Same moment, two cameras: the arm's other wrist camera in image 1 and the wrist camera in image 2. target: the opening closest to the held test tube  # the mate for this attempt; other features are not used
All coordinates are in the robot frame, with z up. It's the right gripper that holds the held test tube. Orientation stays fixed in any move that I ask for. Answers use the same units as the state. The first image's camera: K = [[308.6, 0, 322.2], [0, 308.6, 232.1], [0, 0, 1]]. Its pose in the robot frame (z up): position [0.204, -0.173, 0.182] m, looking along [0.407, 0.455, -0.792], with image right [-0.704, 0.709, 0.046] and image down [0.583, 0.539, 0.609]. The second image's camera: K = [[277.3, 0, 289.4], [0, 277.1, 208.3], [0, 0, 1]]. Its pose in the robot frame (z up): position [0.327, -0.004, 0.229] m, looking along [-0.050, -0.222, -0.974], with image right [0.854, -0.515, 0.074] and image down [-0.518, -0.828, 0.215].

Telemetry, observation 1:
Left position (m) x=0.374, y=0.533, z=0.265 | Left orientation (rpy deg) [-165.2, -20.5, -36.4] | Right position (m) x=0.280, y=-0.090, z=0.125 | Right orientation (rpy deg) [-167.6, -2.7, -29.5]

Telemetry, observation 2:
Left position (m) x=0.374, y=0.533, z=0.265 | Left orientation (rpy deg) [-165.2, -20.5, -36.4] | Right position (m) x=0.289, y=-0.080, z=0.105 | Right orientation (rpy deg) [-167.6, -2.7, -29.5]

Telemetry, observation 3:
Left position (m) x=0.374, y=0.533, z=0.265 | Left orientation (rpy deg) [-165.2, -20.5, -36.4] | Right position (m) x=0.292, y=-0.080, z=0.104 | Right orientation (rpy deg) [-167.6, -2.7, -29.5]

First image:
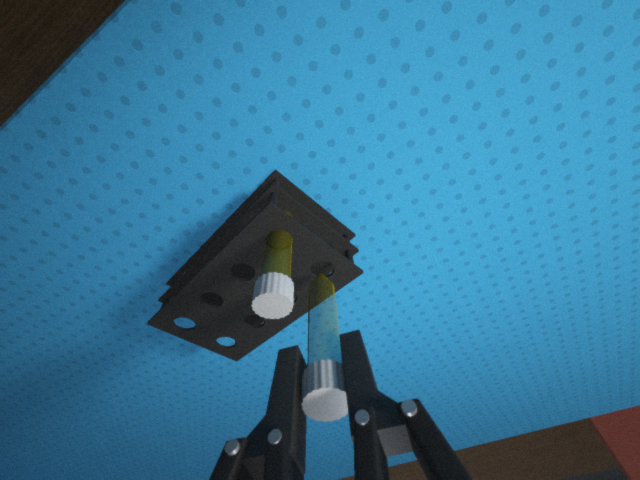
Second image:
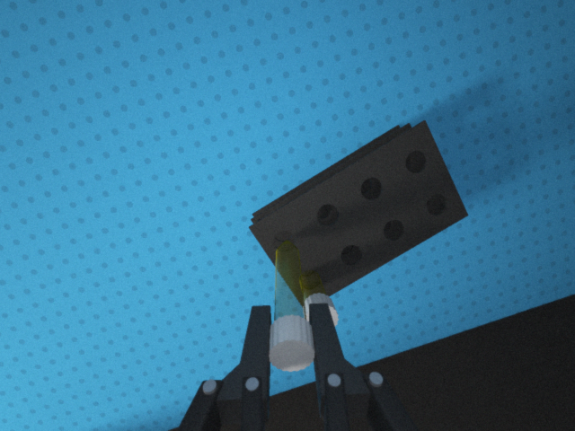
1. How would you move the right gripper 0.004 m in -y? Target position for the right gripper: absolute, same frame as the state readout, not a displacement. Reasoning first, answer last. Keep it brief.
Now at x=0.292, y=-0.080, z=0.104
Move by x=0.000, y=-0.004, z=0.000
x: 0.292 + 0.000 = 0.292
y: -0.080 - 0.004 = -0.084
z: 0.104 + 0.000 = 0.104
=> x=0.292, y=-0.084, z=0.104
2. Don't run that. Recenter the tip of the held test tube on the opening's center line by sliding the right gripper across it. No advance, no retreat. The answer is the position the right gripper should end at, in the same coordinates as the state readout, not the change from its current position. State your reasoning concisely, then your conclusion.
Now at x=0.292, y=-0.080, z=0.104
Move by x=-0.002, y=0.000, z=0.000
x: 0.292 - 0.002 = 0.290
y: -0.080 + 0.000 = -0.080
z: 0.104 + 0.000 = 0.104
=> x=0.290, y=-0.080, z=0.104
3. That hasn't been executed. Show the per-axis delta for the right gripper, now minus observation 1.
x=0.012, y=0.010, z=-0.021
